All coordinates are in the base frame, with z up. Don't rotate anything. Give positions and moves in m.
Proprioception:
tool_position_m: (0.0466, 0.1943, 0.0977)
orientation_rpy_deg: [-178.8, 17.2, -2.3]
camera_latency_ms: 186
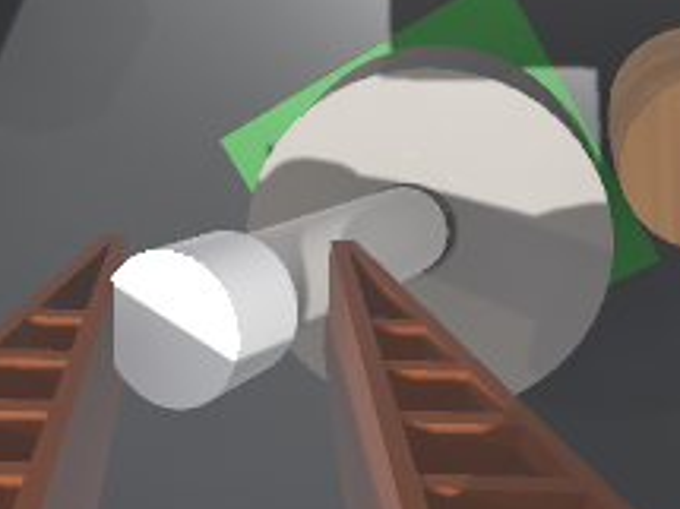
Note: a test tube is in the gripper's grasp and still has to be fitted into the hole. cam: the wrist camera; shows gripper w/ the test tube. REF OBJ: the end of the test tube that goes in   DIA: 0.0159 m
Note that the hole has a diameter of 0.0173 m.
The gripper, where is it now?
(0.0466, 0.1943, 0.0977)

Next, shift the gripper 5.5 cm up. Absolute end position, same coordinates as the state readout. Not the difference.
(0.0466, 0.1943, 0.1527)
